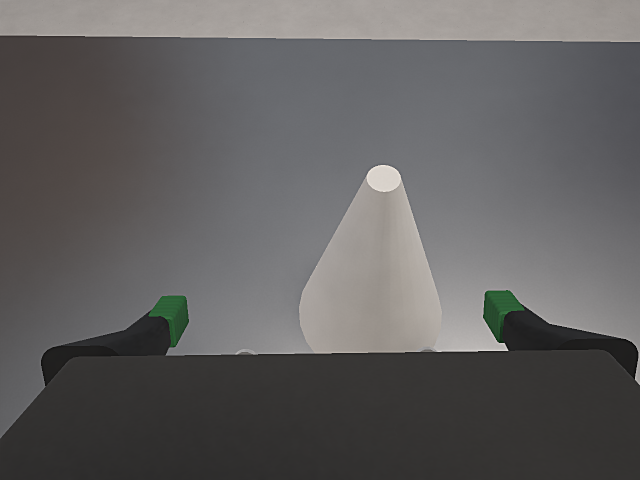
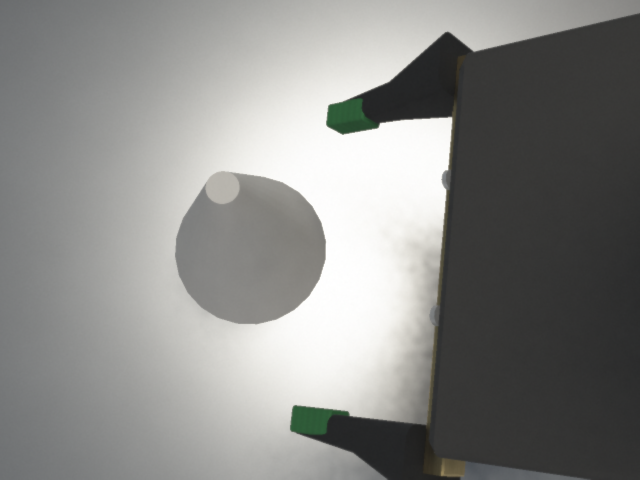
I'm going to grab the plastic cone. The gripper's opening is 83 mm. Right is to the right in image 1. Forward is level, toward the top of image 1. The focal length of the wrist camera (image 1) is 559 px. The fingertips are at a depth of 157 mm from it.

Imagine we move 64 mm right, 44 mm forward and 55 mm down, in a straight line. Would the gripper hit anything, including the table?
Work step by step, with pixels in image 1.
Path of the gripper's tip: (334, 307) to (492, 265)
Height above the table: 62 mm to 7 mm
After 55 mm, a finger hits the plastic cone at (319, 285).
Answer: Yes.
